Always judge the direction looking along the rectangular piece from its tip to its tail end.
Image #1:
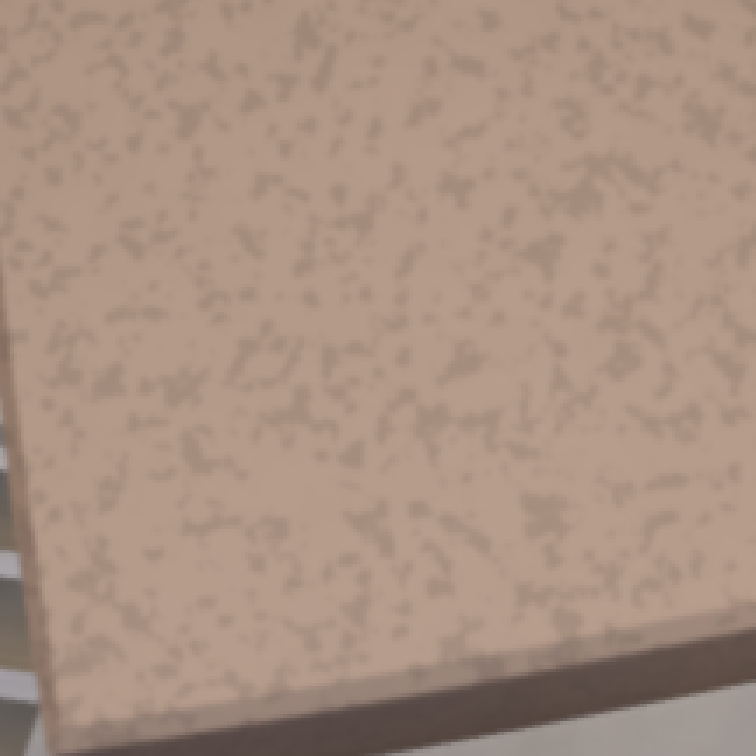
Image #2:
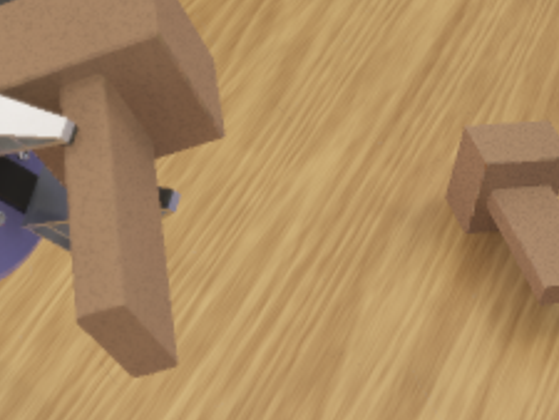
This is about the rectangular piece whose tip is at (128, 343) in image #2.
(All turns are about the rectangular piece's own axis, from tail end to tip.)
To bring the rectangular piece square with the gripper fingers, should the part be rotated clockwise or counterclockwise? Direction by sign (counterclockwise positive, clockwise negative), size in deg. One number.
16
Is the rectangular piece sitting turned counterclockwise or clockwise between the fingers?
clockwise
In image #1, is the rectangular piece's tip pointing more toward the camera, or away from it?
away
